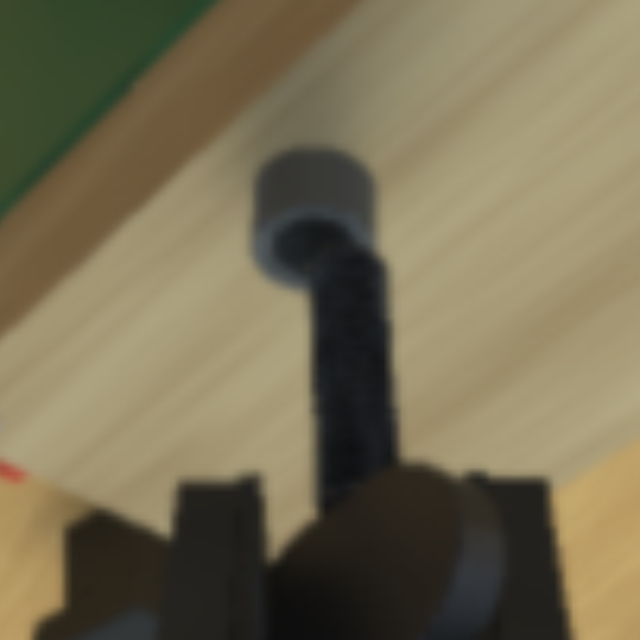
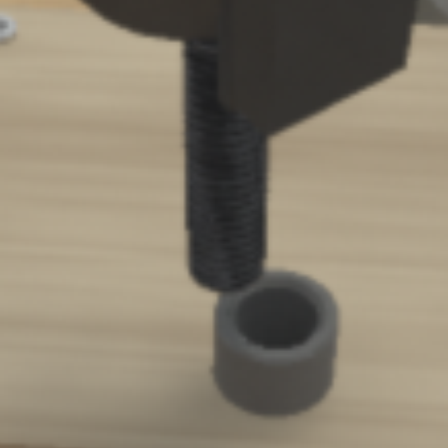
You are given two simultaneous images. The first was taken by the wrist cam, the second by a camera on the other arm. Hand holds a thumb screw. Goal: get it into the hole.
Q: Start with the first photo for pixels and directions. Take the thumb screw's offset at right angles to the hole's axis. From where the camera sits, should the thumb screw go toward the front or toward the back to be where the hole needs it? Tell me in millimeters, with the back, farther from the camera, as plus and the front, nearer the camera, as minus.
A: +4 mm

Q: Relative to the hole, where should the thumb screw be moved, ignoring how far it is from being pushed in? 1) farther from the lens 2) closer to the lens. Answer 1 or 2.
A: 1

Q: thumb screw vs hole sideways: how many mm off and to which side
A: 3 mm, right

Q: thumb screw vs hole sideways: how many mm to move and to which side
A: 3 mm, left

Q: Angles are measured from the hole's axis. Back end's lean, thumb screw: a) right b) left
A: a

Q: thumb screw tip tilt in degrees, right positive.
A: -1.9

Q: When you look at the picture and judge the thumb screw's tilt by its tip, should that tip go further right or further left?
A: The tip should go further right.
